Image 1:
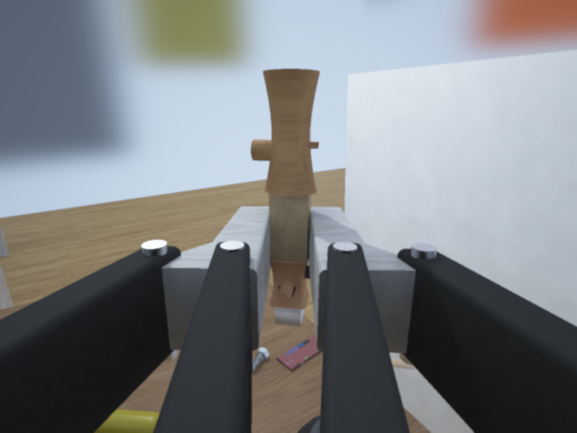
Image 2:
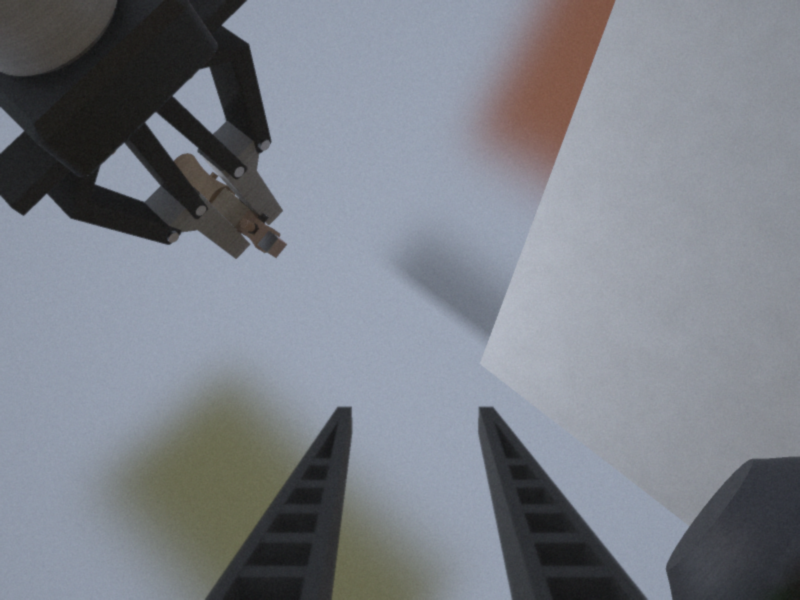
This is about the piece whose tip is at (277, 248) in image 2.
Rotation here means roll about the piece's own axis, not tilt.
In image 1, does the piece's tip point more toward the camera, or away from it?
away
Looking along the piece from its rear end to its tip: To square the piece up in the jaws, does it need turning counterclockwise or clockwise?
counterclockwise
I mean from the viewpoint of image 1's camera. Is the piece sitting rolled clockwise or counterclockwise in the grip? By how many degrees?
clockwise, 9°
